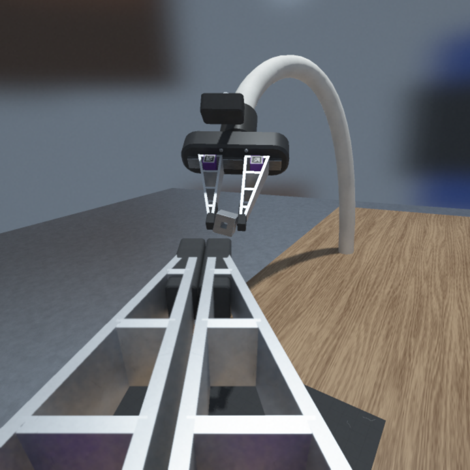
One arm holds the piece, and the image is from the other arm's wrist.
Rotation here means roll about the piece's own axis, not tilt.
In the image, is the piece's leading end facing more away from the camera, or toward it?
toward

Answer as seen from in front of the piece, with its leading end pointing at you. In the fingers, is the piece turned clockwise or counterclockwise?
clockwise

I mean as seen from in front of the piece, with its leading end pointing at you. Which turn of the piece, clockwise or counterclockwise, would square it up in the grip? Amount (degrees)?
counterclockwise, 11.4 degrees

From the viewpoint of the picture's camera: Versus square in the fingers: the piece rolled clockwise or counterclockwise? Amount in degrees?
clockwise, 11.4 degrees
